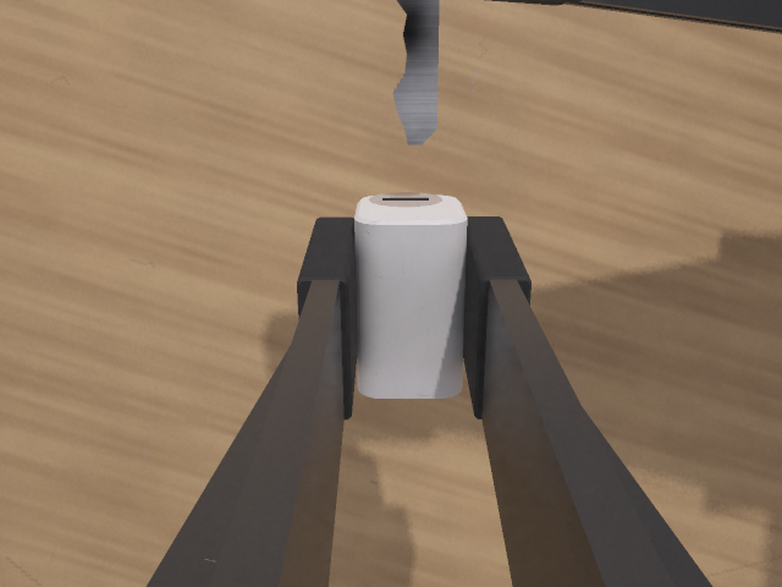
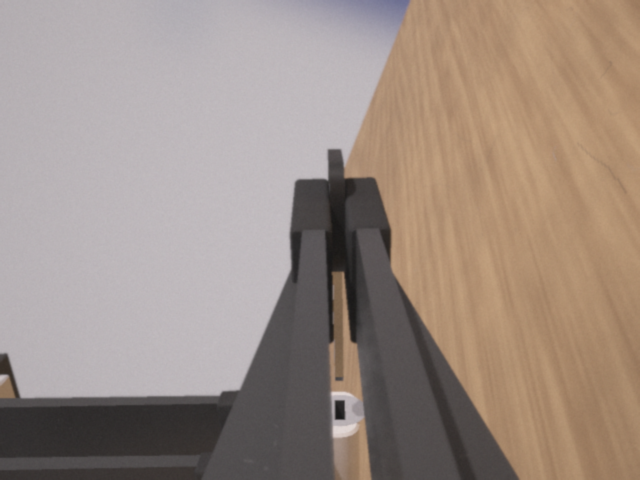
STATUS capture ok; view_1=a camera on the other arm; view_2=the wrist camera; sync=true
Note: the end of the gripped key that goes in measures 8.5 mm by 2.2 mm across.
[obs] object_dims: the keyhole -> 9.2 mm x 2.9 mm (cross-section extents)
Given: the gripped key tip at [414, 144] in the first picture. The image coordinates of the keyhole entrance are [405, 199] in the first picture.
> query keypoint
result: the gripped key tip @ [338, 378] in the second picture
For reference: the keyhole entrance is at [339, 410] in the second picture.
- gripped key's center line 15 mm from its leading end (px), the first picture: [415, 63]
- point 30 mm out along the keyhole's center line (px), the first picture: [406, 39]
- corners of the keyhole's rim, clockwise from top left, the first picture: [382, 198], [428, 197], [429, 200], [382, 201]
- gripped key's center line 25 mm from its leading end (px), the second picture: [337, 291]
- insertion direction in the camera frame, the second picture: [0.02, 0.95, 0.32]
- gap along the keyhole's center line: 11 mm
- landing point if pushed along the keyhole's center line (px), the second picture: [339, 413]
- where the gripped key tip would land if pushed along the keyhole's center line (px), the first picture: [414, 199]
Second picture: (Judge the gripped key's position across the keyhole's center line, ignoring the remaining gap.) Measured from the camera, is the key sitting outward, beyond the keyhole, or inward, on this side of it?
Inward
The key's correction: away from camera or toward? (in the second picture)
Away from the camera.
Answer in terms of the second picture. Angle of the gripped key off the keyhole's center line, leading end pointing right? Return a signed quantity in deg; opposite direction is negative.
0
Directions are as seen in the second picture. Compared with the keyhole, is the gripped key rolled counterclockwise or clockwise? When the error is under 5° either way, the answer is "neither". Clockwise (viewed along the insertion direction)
neither
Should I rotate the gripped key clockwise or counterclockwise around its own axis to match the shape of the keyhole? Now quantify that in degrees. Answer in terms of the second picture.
2° clockwise
